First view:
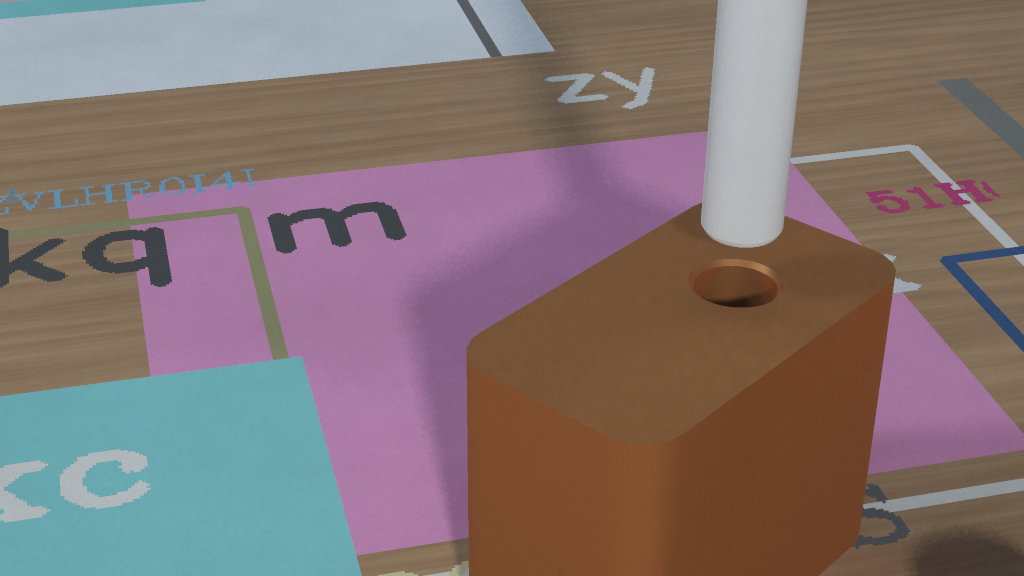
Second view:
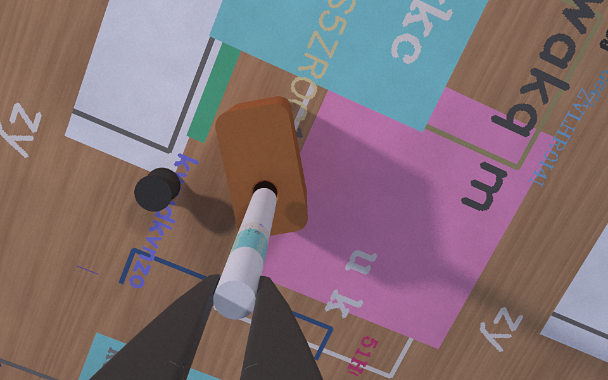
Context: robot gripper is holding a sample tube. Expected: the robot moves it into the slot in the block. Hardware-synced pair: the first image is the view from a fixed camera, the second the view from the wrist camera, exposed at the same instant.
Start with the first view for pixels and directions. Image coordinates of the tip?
(741, 229)

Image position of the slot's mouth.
(735, 282)

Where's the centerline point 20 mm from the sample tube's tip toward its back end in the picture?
(752, 106)

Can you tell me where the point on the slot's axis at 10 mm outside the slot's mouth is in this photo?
(740, 224)

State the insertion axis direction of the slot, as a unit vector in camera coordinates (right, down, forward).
[0.00, 0.85, 0.52]

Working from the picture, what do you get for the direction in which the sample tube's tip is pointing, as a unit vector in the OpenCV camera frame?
[-0.01, 0.85, 0.52]

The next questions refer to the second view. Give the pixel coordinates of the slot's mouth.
(264, 193)

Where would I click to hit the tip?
(264, 199)

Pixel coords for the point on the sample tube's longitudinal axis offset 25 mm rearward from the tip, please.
(259, 214)

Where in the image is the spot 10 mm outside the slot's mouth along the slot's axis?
(263, 199)

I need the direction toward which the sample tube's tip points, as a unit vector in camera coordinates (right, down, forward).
[0.01, -0.25, 0.97]

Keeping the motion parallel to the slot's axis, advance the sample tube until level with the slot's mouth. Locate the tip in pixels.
(265, 194)

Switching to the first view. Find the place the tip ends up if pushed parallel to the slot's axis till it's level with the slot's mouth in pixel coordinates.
(737, 280)

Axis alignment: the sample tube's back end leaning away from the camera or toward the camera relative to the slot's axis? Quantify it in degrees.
0.3° toward

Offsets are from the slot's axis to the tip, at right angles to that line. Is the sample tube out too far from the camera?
Yes

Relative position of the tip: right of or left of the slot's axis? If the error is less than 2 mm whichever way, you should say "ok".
ok
